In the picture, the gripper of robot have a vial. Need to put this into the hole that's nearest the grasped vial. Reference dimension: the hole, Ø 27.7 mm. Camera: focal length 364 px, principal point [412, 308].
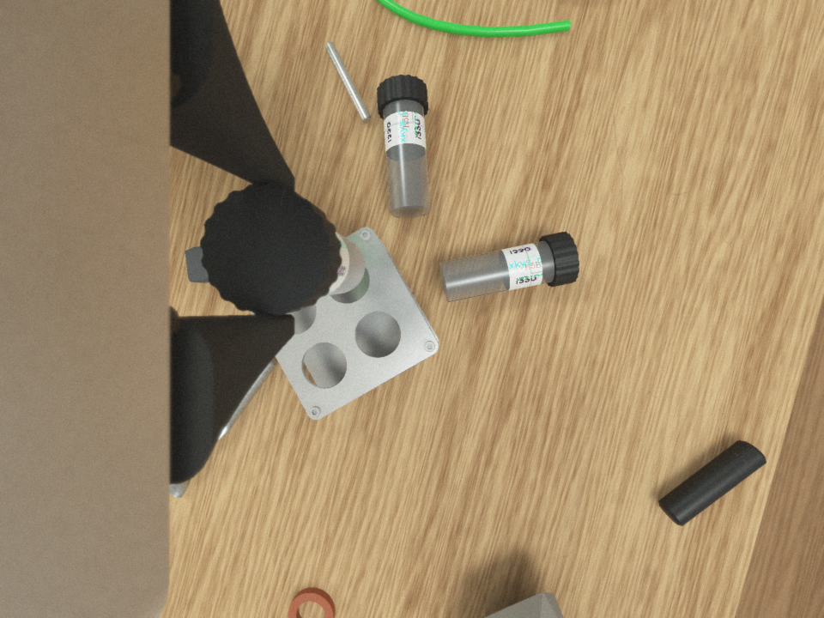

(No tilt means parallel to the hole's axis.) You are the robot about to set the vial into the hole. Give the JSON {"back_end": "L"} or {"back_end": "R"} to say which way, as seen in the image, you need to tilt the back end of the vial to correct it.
{"back_end": "L"}
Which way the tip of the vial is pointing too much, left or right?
It points too much to the left.
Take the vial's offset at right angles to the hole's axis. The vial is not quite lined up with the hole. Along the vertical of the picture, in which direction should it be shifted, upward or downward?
Downward
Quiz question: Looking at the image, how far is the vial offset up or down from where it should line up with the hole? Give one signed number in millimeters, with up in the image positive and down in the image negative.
+3.0 mm
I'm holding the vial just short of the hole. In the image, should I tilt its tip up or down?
Down
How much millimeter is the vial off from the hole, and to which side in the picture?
6.8 mm to the right
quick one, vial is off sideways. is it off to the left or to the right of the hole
to the right
